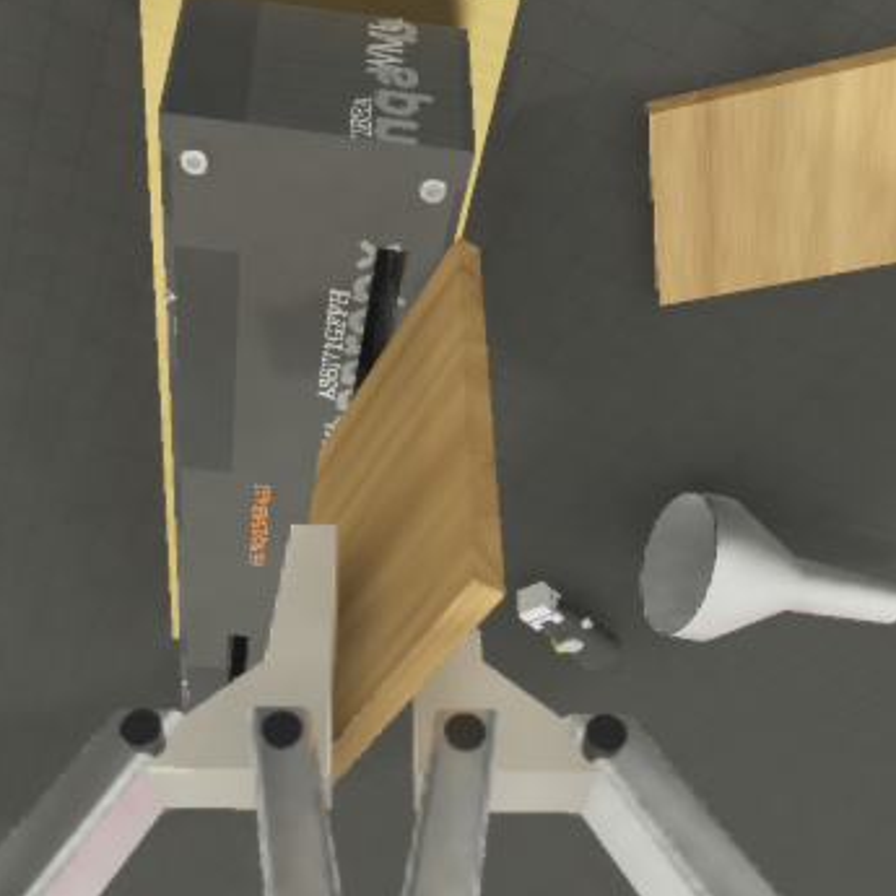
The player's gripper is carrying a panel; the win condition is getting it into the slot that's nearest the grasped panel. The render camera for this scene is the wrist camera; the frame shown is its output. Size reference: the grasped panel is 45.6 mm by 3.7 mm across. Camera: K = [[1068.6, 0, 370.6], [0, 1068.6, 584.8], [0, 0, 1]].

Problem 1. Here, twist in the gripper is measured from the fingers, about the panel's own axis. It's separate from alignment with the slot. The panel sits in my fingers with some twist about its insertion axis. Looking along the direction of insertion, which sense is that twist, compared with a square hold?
Clockwise
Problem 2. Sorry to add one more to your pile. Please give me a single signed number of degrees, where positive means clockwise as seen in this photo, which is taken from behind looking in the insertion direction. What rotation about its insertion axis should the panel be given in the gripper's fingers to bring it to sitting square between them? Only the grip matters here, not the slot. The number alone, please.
-29
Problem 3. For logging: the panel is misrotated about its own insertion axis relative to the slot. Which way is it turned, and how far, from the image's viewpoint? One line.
clockwise 22 degrees
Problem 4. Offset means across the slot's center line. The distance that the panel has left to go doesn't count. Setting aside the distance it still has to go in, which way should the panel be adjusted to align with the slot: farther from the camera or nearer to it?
Farther
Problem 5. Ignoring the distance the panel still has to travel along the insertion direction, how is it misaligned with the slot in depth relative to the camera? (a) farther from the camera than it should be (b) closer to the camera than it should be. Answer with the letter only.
b
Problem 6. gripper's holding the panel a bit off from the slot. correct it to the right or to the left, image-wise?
to the left
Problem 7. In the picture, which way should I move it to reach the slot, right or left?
left
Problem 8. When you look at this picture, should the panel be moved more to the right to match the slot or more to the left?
left
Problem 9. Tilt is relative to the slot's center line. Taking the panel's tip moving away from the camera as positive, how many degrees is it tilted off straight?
15°
